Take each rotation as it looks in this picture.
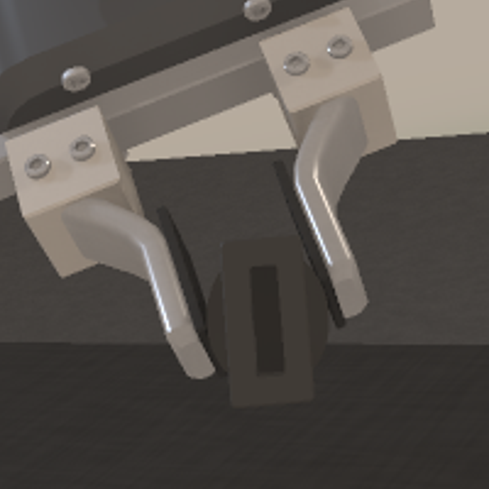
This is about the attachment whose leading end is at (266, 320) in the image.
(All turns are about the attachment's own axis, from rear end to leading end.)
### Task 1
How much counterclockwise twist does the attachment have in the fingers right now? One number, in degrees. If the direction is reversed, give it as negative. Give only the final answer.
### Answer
-17
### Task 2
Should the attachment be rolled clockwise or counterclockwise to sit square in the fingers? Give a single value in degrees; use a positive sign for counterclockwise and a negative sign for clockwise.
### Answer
17
